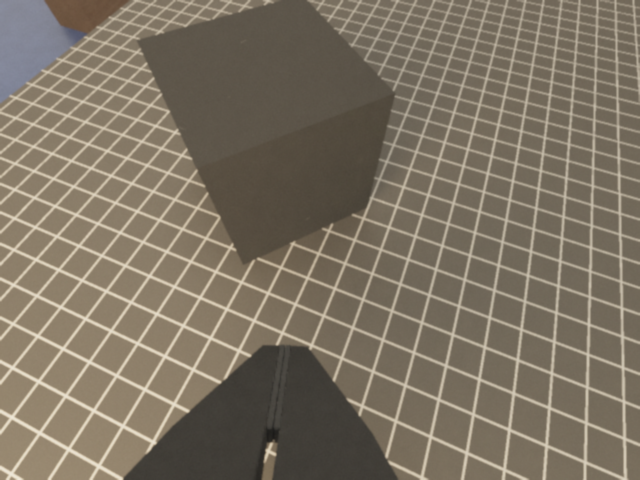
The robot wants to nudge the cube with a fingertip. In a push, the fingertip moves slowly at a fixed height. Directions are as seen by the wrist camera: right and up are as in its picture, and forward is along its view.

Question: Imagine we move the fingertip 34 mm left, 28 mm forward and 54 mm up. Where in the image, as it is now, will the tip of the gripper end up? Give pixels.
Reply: [206, 189]

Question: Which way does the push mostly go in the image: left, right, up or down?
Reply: up

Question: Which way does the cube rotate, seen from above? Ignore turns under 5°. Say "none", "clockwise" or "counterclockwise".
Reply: clockwise
